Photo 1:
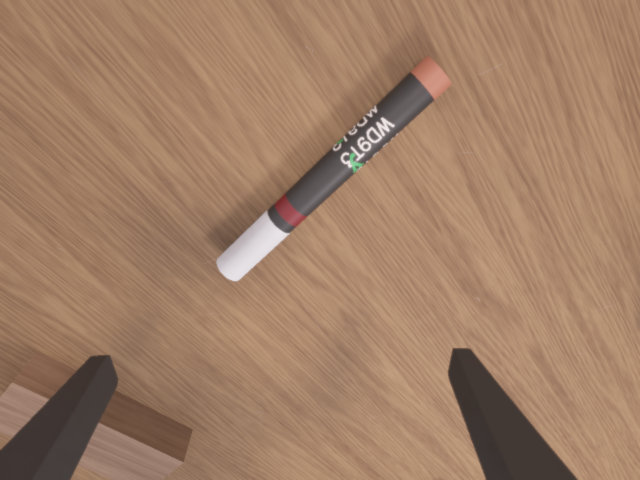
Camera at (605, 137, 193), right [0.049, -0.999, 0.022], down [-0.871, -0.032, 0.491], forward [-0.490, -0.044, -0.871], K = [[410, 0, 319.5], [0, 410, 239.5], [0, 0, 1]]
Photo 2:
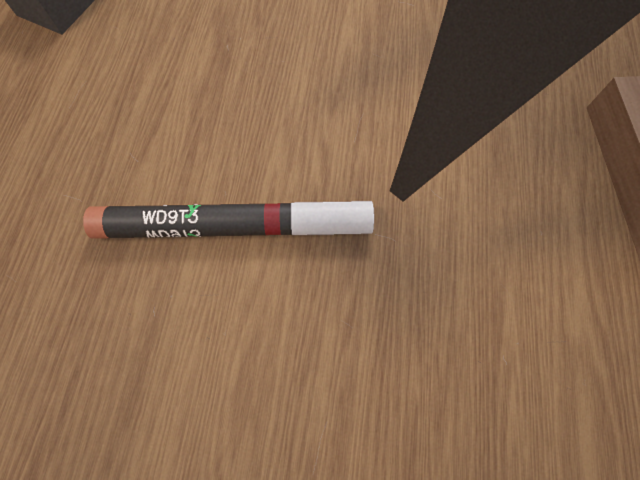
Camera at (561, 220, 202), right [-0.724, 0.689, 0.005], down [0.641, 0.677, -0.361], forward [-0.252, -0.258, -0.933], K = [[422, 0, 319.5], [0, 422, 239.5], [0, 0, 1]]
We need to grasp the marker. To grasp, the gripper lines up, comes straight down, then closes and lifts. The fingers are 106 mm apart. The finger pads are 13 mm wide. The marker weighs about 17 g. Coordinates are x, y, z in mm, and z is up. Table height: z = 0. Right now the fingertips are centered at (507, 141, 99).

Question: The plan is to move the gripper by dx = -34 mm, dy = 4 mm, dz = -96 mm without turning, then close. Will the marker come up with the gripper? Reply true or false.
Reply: false
